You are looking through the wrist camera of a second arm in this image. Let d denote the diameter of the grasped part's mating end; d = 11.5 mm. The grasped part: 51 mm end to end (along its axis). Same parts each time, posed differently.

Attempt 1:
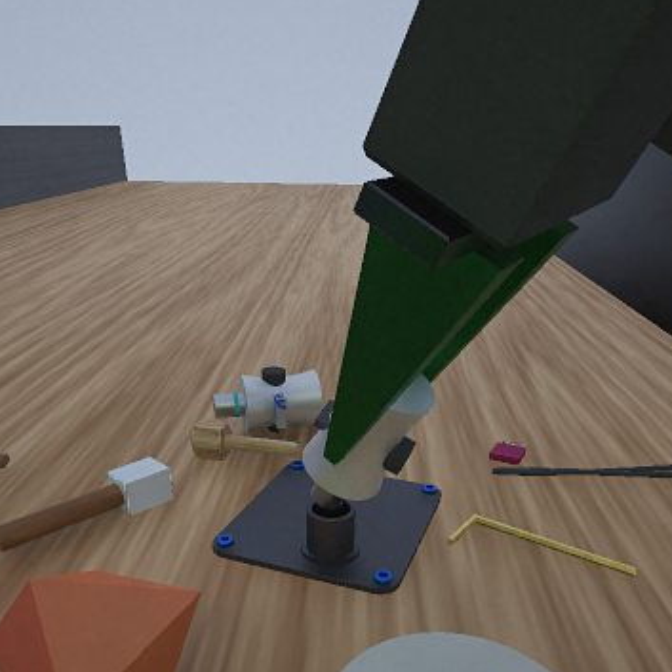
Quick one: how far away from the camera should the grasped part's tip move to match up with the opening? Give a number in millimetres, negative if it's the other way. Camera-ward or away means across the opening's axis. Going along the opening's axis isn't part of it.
-1.1

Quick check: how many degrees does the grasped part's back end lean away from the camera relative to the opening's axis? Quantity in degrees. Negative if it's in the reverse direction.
-15.7

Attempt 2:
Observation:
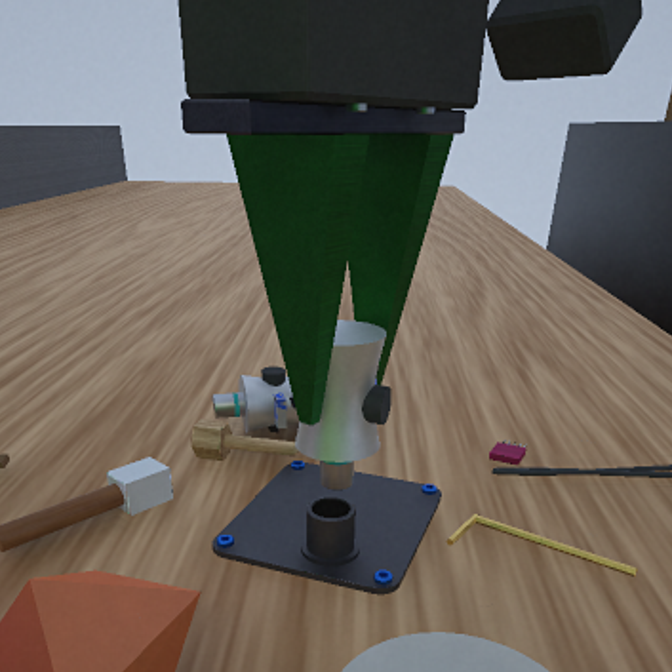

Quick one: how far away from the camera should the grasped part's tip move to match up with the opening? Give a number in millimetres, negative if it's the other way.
-4.8

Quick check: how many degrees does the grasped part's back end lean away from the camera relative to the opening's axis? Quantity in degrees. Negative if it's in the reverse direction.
0.0

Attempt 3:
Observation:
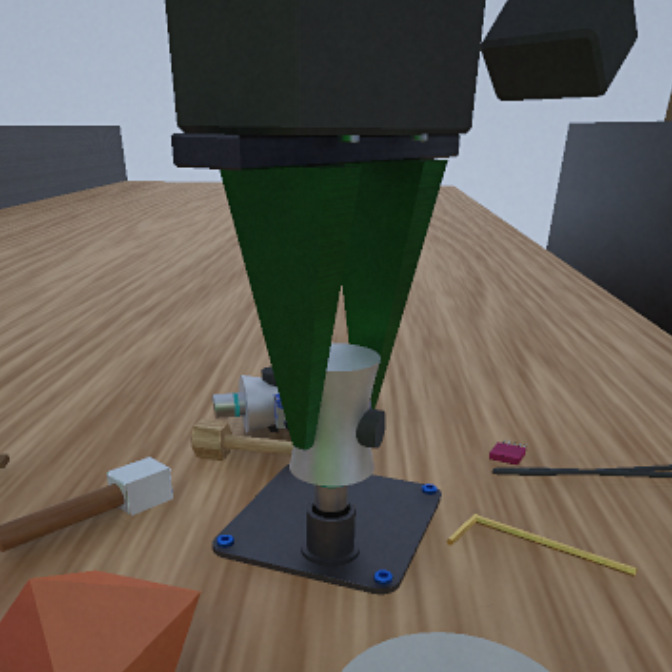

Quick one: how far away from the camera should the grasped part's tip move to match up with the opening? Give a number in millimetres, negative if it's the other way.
0.0

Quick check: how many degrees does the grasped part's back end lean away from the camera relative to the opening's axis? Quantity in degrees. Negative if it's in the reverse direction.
0.0
